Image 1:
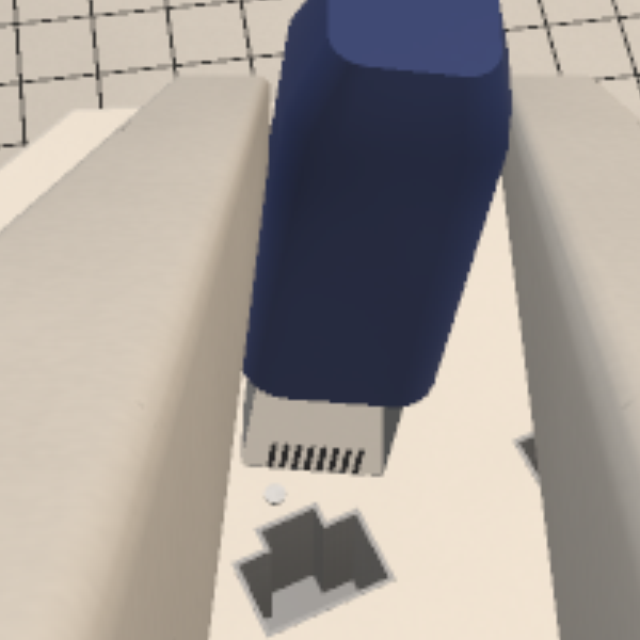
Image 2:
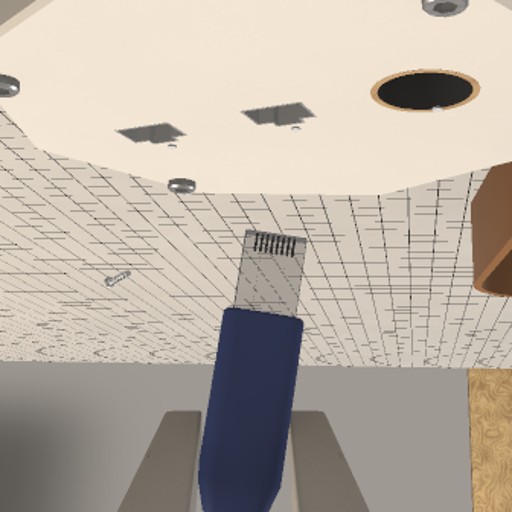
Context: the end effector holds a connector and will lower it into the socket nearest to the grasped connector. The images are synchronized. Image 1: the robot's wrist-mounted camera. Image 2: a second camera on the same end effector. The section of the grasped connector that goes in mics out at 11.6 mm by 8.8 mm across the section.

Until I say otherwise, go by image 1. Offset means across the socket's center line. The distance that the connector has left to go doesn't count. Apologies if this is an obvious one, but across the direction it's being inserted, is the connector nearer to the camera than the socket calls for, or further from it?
further
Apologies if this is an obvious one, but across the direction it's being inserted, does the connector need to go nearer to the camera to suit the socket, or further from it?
nearer
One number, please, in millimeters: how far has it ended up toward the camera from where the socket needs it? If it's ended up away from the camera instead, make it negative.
-0.6 mm
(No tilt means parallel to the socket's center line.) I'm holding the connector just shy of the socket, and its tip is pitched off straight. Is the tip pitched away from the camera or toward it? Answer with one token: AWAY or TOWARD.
TOWARD
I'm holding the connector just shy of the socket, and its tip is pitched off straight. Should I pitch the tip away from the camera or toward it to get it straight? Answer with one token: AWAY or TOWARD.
AWAY
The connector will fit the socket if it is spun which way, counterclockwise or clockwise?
counterclockwise
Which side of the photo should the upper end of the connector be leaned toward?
The left.
